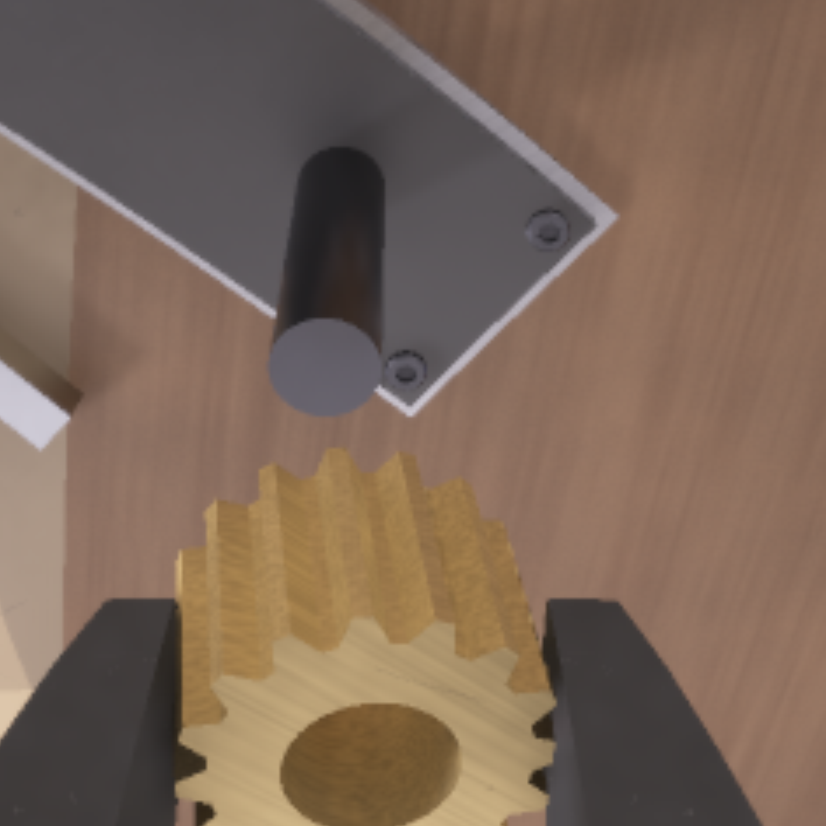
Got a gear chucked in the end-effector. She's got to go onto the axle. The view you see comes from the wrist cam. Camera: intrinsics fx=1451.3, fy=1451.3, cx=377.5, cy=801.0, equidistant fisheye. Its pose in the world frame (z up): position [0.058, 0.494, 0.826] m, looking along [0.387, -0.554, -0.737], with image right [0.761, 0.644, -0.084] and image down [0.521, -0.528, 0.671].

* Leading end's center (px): (345, 592)
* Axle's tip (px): (324, 368)
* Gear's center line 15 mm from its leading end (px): (360, 698)
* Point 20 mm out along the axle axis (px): (317, 456)
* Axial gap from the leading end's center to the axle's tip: 46.1 mm
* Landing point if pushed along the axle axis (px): (356, 359)
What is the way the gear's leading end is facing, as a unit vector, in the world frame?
[-0.19, -0.07, -0.98]
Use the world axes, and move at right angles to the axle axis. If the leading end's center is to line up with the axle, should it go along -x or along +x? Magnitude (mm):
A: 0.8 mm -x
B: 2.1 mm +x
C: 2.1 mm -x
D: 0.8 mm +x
C
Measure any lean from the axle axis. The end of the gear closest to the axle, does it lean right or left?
It leans left.
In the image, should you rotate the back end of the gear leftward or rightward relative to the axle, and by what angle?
Leftward, 7°
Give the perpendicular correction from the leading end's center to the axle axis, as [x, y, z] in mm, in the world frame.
[-2.1, -3.5, 0.2]
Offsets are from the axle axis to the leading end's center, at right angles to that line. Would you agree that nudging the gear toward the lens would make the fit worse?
Yes
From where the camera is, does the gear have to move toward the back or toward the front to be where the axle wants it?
back
